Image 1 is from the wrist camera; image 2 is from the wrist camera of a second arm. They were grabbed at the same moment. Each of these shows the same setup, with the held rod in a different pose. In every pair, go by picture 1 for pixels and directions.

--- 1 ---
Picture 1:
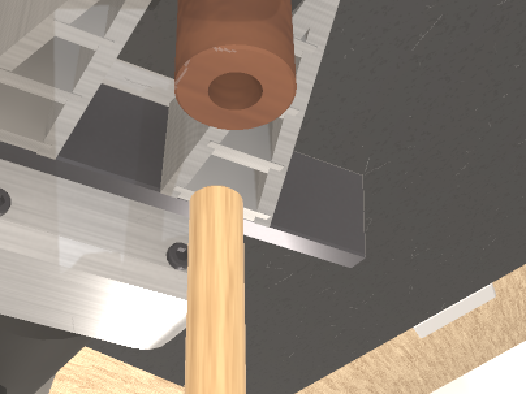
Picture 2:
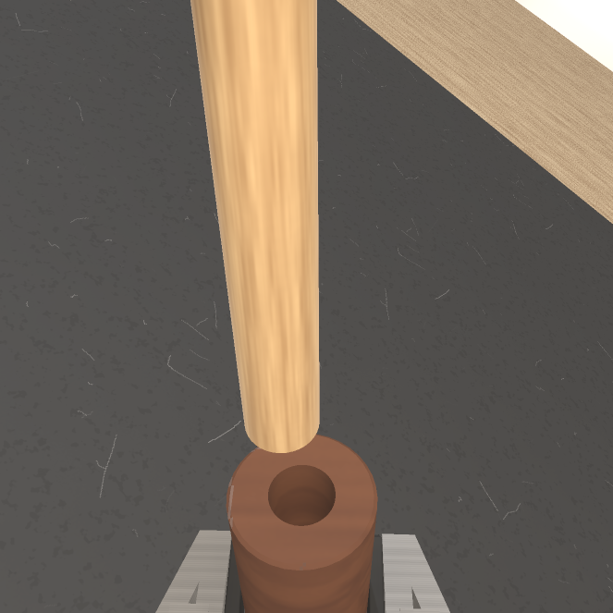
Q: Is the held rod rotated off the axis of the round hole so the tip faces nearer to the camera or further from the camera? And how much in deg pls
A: 0 degrees

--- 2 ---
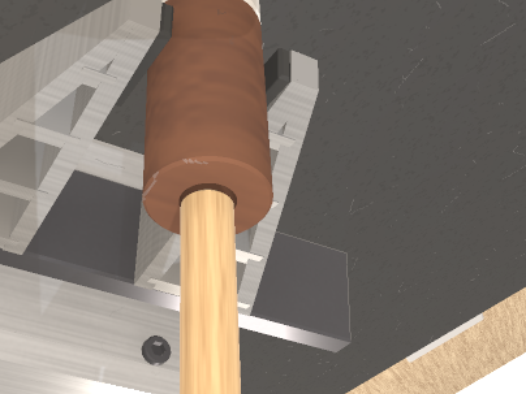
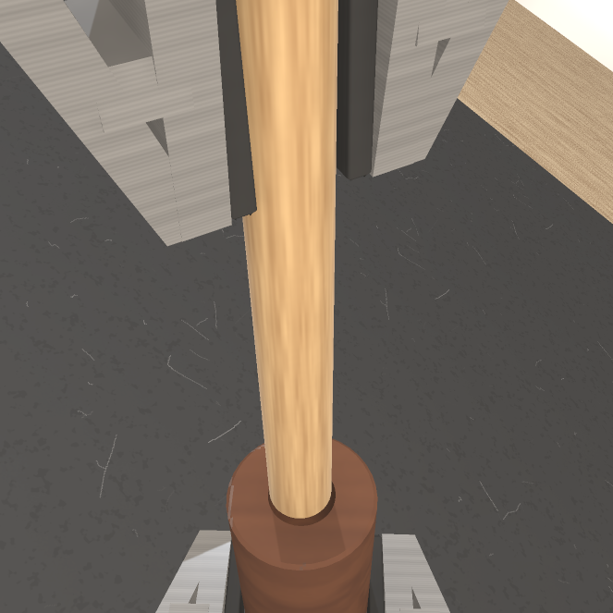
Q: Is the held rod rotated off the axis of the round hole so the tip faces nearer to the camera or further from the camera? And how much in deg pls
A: 0 degrees
